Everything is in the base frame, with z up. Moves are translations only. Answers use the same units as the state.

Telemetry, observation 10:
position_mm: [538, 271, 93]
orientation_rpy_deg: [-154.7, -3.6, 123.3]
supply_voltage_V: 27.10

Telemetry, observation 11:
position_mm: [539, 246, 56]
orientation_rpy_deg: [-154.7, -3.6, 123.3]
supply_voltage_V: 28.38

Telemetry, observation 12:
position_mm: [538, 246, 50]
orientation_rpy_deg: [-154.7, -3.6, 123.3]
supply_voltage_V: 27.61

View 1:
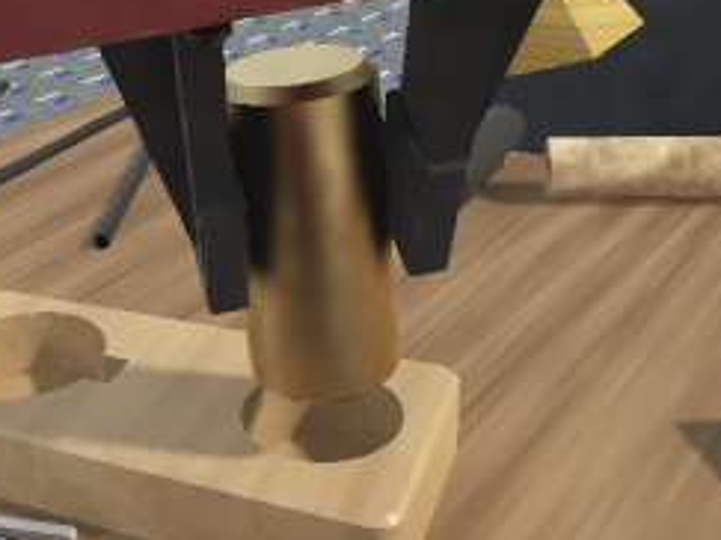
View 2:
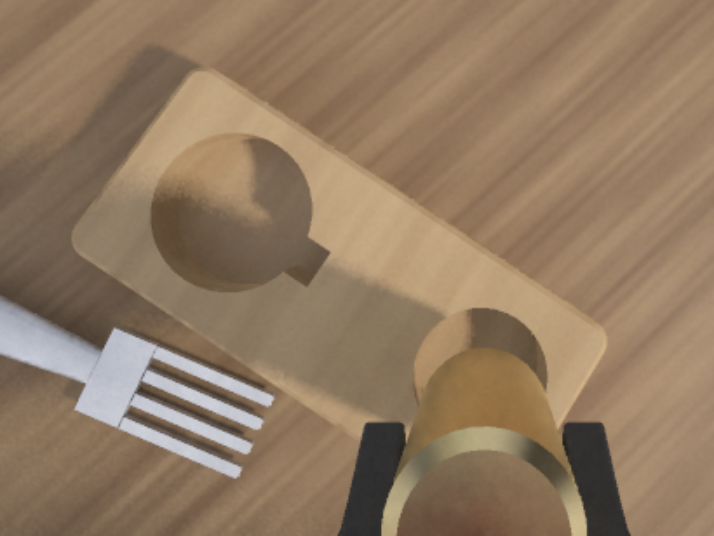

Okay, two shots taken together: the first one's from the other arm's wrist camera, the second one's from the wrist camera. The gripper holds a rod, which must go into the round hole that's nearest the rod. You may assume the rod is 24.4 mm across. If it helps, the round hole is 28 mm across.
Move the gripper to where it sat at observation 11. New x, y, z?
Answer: [539, 246, 56]
